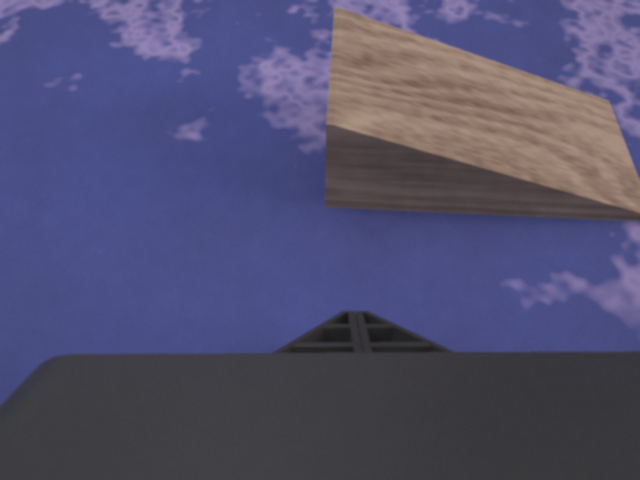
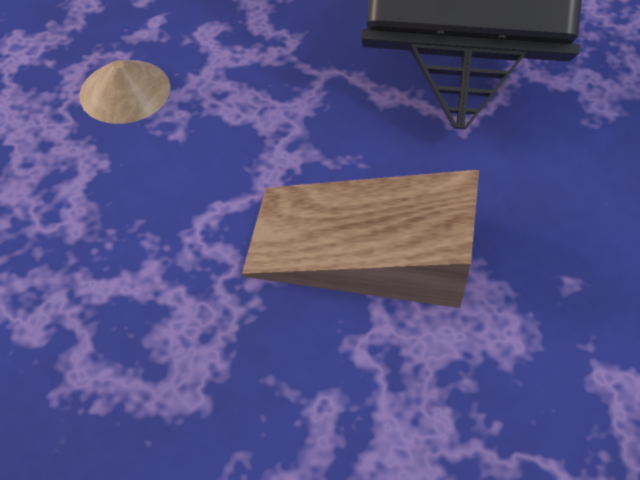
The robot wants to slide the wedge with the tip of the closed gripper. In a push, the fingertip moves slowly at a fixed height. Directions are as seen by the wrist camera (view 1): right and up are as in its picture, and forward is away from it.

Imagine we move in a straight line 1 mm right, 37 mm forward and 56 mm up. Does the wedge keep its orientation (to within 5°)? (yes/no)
no

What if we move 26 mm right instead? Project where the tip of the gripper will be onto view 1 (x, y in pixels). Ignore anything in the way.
(448, 326)

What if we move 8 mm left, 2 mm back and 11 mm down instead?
(327, 368)

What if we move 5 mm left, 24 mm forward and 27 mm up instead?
(335, 231)

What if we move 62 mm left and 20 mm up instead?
(130, 256)

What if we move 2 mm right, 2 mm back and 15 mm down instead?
(363, 381)
